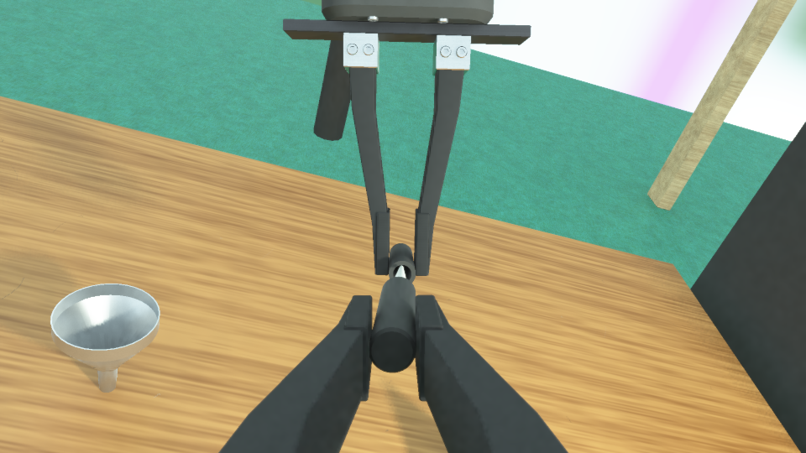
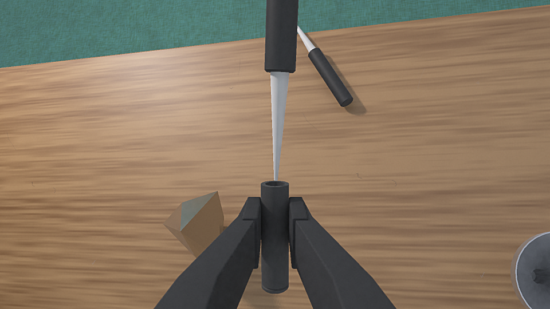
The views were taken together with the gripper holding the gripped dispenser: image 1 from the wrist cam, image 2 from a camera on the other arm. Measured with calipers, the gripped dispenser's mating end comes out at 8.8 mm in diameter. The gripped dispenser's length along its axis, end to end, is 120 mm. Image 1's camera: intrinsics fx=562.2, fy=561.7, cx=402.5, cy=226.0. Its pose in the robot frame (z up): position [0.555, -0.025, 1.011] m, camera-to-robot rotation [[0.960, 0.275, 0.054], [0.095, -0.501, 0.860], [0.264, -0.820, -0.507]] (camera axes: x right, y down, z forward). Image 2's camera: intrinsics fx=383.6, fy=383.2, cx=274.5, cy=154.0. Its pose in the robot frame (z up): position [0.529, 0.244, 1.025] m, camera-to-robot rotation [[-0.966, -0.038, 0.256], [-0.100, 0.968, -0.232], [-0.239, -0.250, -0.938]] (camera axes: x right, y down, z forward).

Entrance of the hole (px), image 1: [402, 274]
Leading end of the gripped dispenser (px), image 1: [401, 267]
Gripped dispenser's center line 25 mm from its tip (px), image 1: [400, 278]
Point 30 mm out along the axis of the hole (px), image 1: [403, 288]
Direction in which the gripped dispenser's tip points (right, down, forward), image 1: [0.02, -0.14, 0.99]
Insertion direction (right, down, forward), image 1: [-0.02, -0.14, 0.99]
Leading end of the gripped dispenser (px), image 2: [275, 180]
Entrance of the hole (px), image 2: [274, 183]
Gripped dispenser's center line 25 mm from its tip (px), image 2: [277, 128]
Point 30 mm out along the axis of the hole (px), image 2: [274, 123]
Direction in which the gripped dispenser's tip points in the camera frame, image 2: [-0.04, 0.99, 0.15]
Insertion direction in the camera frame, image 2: [0.00, 0.99, 0.16]
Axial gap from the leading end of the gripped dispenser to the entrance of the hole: 2.7 mm
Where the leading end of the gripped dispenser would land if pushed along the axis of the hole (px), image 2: [275, 185]
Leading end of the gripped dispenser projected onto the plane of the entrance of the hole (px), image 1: [401, 266]

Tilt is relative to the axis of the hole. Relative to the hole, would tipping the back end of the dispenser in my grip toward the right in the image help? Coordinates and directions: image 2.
No

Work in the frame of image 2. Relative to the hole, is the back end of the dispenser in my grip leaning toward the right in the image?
Yes

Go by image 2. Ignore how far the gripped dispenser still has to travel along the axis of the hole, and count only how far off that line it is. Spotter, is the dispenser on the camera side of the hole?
Yes

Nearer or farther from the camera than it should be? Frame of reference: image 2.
nearer

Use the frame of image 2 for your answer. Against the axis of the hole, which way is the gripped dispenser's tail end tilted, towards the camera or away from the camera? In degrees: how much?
0°
